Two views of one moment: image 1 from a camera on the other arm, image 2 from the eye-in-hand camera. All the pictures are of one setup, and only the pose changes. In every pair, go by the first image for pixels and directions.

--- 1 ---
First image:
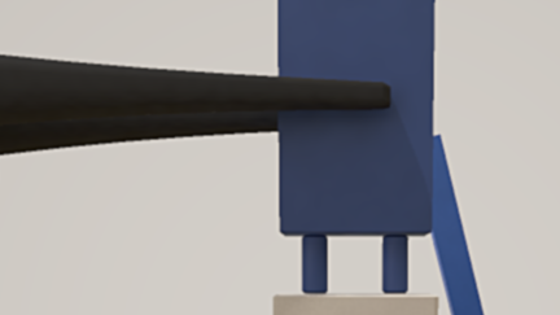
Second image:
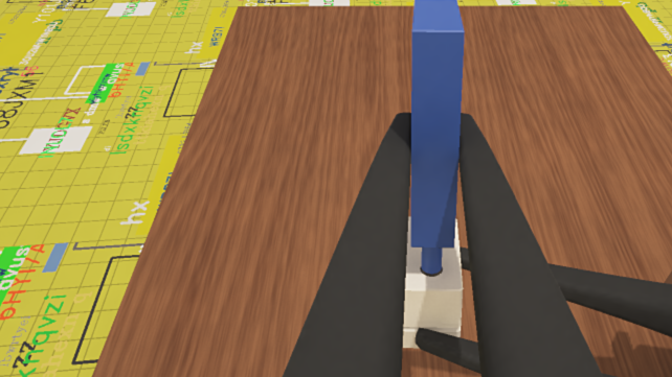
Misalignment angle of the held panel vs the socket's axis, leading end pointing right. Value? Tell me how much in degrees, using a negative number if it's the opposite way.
0
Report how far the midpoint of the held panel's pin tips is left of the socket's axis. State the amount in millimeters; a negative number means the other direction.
0
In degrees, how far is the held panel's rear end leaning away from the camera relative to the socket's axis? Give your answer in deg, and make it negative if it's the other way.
0
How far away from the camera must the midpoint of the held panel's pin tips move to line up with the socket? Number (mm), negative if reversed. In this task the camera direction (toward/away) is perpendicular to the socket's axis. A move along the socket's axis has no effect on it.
0
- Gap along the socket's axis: 0 mm

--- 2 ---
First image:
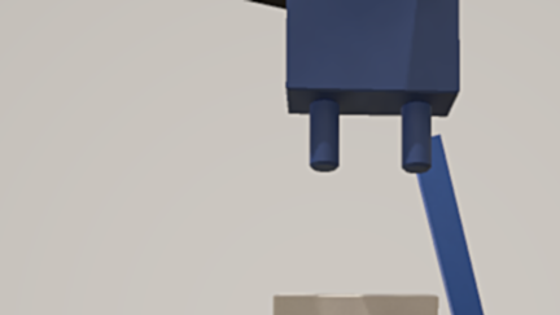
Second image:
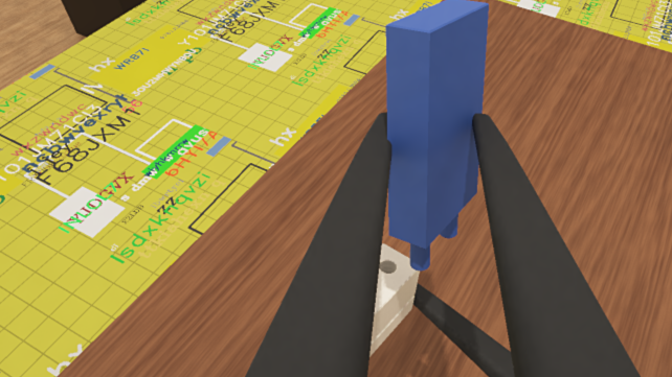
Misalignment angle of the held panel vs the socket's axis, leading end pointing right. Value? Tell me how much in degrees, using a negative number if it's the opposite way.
0
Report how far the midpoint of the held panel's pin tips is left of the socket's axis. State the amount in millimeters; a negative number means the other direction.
-3
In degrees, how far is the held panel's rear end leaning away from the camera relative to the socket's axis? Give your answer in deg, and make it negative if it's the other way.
+9
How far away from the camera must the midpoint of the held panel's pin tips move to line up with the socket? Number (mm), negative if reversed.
+19
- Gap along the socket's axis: 25 mm

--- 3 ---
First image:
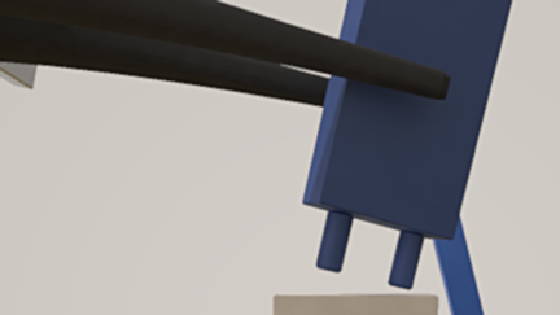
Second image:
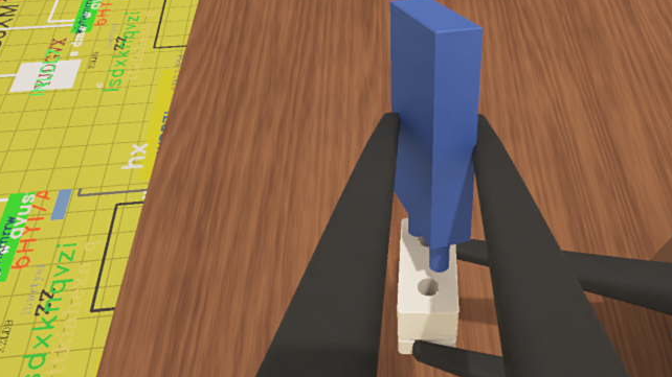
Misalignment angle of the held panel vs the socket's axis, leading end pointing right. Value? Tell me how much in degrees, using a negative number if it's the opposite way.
-13
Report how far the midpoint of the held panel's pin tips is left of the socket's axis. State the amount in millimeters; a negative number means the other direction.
-2
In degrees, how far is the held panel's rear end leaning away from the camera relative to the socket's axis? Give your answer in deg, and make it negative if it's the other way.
0
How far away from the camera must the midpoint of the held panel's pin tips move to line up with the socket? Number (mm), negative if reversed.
0
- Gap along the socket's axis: 3 mm
